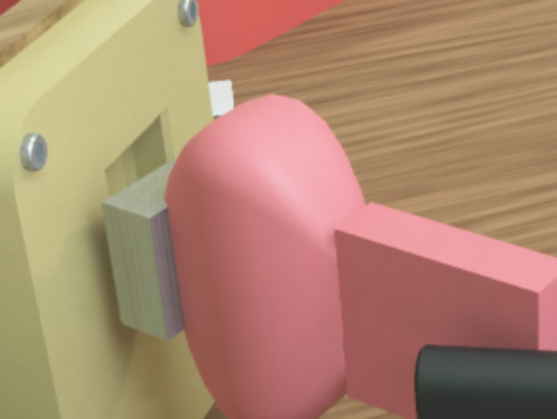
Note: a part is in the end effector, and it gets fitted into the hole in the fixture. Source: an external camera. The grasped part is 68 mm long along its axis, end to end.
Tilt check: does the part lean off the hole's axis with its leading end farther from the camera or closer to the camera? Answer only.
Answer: Farther

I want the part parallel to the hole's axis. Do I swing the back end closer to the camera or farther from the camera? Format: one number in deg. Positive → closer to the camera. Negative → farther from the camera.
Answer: -15

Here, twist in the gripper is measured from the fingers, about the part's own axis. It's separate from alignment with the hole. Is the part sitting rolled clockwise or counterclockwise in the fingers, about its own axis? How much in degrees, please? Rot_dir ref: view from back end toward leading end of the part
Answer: 0°

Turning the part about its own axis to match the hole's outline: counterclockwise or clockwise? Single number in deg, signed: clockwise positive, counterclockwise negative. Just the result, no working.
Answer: 1

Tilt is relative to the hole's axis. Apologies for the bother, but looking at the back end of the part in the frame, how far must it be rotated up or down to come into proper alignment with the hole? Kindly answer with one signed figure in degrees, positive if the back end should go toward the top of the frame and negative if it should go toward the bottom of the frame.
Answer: +11°

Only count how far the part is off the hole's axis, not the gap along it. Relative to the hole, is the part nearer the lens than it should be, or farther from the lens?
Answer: Nearer

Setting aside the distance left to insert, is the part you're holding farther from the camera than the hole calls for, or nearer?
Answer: Nearer

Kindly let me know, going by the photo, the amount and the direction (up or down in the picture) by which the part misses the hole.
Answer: Down, 4.0 mm

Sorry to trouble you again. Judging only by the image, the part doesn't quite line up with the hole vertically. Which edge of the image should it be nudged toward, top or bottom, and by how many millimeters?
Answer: Top, 4.0 mm

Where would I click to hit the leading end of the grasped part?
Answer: (155, 232)

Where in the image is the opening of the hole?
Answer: (148, 205)

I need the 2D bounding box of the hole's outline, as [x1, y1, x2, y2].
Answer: [108, 115, 183, 298]

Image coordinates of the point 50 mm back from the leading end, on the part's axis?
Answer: (438, 328)

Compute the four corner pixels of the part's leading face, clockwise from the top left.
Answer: (101, 202), (190, 148), (205, 260), (120, 317)

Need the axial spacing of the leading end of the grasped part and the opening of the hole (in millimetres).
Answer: 6.8 mm

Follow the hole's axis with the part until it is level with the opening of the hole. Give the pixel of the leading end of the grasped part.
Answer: (113, 229)

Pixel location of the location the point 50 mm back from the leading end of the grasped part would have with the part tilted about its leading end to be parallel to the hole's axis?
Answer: (486, 260)

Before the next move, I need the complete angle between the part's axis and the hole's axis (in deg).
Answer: 19°
